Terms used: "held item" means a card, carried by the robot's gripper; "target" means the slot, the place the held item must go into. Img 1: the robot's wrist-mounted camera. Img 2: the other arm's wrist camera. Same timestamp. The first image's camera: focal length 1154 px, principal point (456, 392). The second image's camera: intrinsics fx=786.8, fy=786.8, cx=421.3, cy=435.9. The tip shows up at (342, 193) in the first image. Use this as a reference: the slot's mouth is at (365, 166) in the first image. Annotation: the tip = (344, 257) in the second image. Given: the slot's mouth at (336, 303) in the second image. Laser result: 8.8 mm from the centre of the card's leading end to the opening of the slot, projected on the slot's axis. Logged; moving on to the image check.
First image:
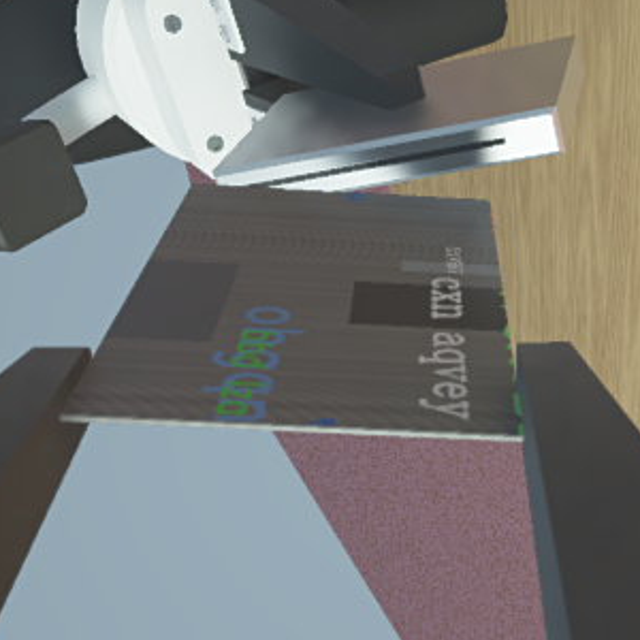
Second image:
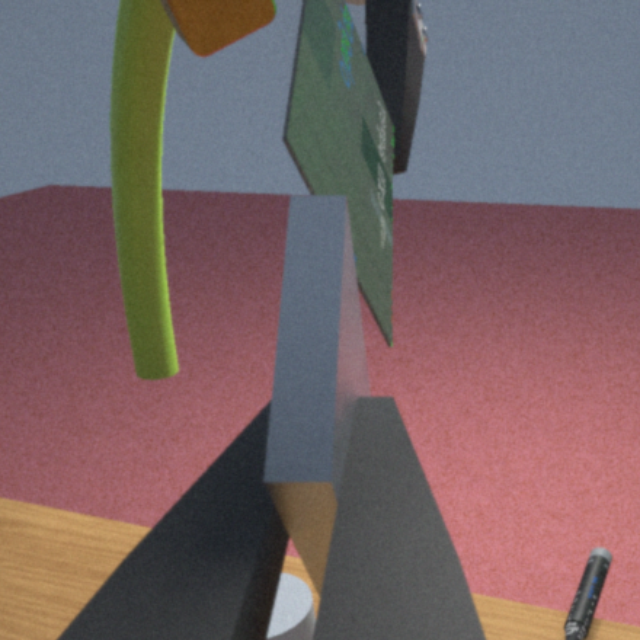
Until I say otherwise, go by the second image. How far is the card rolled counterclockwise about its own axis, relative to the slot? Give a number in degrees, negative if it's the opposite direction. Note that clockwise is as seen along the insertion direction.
-17
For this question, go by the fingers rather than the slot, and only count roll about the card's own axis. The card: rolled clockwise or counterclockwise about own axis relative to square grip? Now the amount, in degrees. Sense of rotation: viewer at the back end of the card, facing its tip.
clockwise, 4 degrees
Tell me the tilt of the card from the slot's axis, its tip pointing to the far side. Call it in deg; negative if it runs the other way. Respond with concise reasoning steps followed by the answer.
Tip at (344, 257)
50 mm back along its center line: (352, 114)
If it were straight, that would be at (354, 76)
The difference has a component of 34.7 px to the far side
At about 3.58 px/mm, that's 34.7 / 3.58 = 9.7 mm
Its back end leans asin(9.7 / 50) = 11° that way, so its tip points to the near side
Answer: -11
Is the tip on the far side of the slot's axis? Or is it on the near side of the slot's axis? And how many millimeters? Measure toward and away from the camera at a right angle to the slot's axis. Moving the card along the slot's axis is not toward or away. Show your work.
The second image: tip at (344, 257), slot at (336, 303)
The first image: tip at (342, 193), slot at (365, 166)
Let g be the gap along the axis, d the offset away from the second image's camera, and s the offset to the right in the second image
s ≈ 1.1 mm
In the second image it looks 8.9 mm out along the axis: 0.82 g - 0.57 d = 8.9
In the first image it looks -0.9 mm across the axis (right is positive): 0.59 d + 0.8 s = -0.9
Solving: g = 8.8 mm, d = -3.0 mm
Answer: near side, 3.0 mm
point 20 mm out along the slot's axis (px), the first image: (339, 207)
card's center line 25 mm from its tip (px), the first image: (332, 242)
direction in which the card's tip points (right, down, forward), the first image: [-0.02, -0.47, 0.88]
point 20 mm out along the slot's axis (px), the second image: (341, 222)
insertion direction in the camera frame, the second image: [0.00, 0.90, -0.43]
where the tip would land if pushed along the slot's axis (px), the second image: (342, 295)
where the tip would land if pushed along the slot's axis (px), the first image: (353, 175)
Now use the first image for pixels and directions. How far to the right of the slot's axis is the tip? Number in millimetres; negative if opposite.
-2.4
